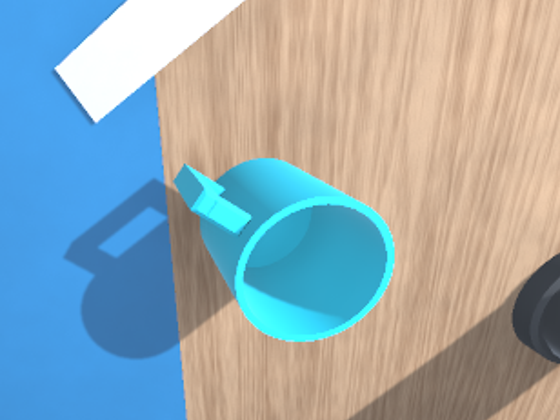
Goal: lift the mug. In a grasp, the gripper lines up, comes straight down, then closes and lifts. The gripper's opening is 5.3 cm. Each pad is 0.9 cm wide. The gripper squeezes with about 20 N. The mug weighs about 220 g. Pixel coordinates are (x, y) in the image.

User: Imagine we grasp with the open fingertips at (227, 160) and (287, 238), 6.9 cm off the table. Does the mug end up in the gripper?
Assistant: Yes
